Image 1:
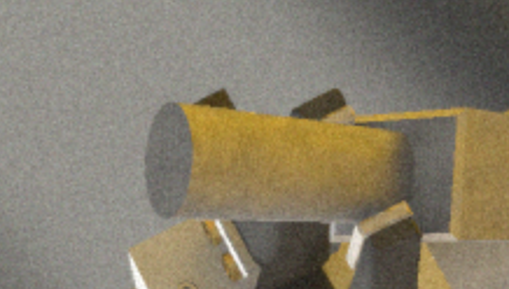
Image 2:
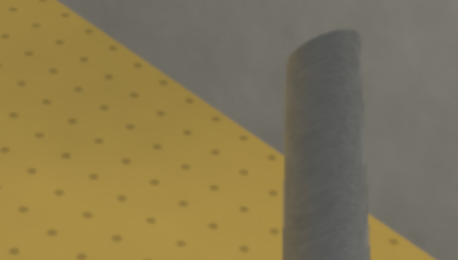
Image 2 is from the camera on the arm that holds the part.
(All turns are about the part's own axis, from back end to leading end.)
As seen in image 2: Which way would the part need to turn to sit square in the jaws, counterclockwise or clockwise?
Clockwise

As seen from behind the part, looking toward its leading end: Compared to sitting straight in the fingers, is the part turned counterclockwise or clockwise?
Counterclockwise

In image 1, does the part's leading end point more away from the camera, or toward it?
Toward

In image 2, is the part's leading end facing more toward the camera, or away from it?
Away

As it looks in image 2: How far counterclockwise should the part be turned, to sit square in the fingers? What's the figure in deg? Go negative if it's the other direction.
-32
